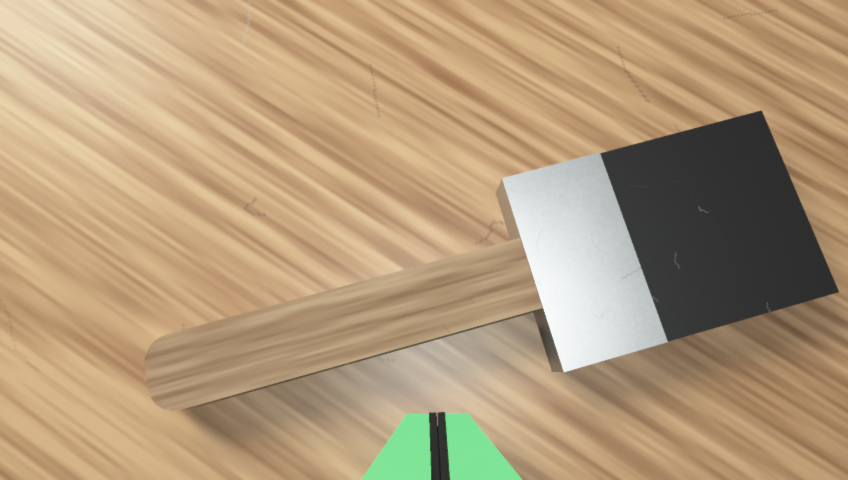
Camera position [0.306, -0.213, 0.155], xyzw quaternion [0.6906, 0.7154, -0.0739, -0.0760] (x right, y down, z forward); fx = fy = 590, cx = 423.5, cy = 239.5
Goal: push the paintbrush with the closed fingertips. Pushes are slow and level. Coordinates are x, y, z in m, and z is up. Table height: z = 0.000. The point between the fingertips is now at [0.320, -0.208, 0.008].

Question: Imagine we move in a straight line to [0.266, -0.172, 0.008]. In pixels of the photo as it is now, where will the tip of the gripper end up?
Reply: [583, 214]

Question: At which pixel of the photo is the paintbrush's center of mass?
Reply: [545, 271]

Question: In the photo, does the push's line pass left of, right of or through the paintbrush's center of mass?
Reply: Through it

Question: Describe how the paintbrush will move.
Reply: It slides along with almost no turn.

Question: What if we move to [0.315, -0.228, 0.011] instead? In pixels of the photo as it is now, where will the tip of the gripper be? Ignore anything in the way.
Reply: [353, 401]
